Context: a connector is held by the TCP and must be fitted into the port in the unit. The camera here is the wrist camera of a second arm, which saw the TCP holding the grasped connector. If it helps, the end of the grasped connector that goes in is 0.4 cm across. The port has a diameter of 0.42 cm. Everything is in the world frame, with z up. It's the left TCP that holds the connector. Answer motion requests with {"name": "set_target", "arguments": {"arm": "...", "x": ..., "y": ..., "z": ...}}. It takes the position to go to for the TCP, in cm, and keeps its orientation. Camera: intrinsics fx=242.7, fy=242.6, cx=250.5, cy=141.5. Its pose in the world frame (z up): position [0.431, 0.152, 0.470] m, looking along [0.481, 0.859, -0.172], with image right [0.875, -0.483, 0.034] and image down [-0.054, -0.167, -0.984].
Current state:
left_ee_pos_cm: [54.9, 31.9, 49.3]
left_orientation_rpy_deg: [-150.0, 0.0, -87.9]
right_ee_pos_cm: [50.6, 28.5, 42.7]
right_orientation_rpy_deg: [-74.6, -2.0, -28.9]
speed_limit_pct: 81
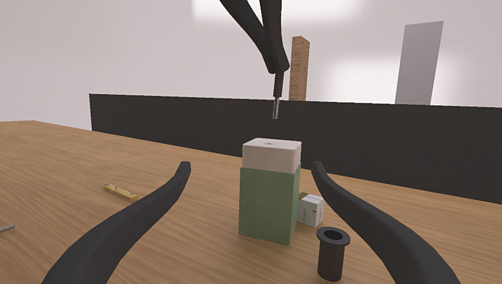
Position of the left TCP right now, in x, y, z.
[54.9, 31.9, 49.3]
